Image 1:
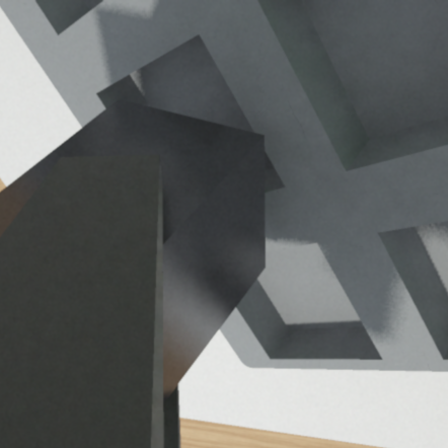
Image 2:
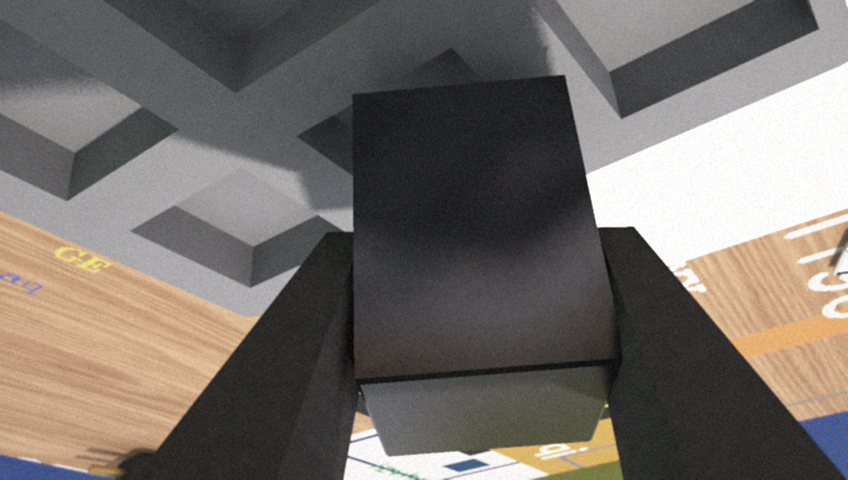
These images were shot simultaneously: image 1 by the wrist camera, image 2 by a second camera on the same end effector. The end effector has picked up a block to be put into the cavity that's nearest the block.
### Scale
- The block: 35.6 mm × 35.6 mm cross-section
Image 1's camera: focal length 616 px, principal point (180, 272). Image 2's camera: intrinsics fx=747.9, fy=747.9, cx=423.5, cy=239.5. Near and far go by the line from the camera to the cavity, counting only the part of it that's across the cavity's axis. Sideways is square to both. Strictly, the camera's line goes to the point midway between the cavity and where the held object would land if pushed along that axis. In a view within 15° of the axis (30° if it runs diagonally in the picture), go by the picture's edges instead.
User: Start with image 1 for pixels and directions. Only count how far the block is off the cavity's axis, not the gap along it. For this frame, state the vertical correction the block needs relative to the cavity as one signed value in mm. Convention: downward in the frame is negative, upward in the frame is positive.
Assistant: +9.1 mm
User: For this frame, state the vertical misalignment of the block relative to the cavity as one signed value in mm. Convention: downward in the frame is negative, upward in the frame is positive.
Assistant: -9.1 mm
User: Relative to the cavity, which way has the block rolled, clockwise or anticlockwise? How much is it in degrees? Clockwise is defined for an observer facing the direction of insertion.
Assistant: clockwise, 31.8 deg
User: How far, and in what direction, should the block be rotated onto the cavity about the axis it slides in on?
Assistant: 31.8 degrees counterclockwise
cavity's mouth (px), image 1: (185, 138)
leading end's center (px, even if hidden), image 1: (195, 184)
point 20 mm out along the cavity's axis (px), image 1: (135, 185)
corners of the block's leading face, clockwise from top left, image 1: (123, 100), (263, 135), (264, 263), (145, 221)
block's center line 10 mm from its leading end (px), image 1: (171, 209)
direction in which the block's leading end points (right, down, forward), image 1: [0.54, -0.63, 0.56]
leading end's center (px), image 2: (460, 148)
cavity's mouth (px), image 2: (427, 143)
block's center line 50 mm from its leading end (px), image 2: (487, 405)
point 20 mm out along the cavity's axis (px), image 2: (433, 227)
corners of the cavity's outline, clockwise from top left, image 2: (295, 136), (451, 47), (551, 151), (408, 215)
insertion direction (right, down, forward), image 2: [-0.06, -0.85, 0.53]
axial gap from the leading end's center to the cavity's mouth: 7.1 mm
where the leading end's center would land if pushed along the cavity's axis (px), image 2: (457, 119)
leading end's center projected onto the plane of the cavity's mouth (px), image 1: (211, 167)
